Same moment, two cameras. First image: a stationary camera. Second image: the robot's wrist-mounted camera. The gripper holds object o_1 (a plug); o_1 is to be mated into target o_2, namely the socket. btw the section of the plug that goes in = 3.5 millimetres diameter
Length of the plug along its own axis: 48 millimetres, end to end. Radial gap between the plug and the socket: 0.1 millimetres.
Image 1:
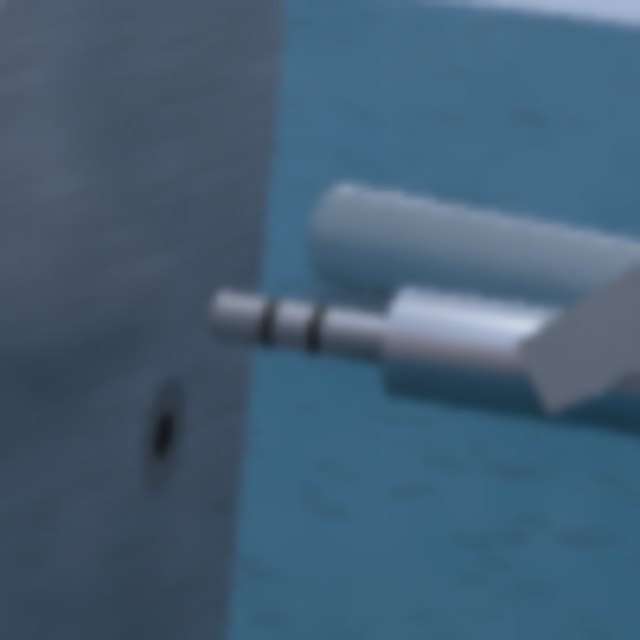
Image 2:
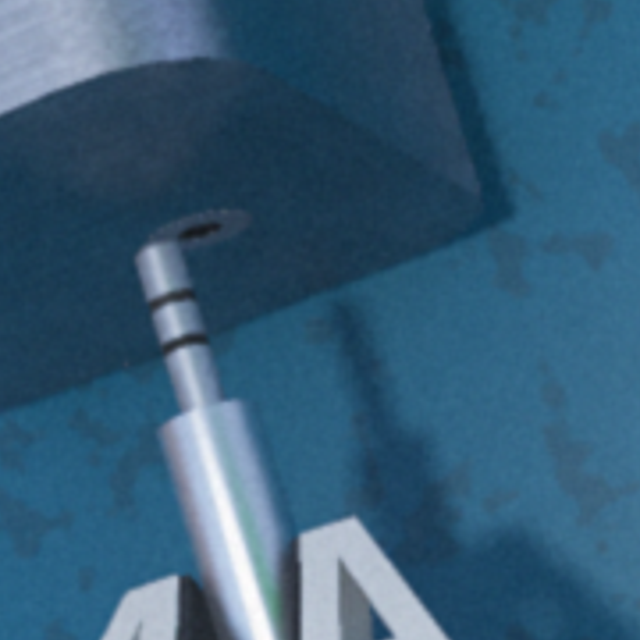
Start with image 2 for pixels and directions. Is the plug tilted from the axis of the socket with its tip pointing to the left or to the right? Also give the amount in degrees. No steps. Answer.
2 degrees left
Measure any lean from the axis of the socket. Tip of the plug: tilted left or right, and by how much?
Left by 2°
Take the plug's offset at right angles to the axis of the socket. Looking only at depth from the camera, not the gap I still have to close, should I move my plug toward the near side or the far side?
Toward the far side.
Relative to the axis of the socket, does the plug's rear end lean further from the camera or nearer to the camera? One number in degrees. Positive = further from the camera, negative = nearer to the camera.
-1
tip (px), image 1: [212, 314]
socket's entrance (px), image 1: [163, 435]
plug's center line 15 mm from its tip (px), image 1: [411, 345]
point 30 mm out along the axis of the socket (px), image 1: [558, 503]
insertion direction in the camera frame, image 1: [-0.92, -0.18, 0.35]
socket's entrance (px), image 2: [199, 231]
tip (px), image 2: [155, 246]
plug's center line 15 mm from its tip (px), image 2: [211, 431]
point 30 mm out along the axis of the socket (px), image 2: [298, 589]
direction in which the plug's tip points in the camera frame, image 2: [-0.30, -0.93, 0.23]
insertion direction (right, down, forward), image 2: [-0.27, -0.94, 0.22]
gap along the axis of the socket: 3 mm
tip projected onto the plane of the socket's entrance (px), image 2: [146, 210]
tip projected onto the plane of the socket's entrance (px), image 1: [174, 308]
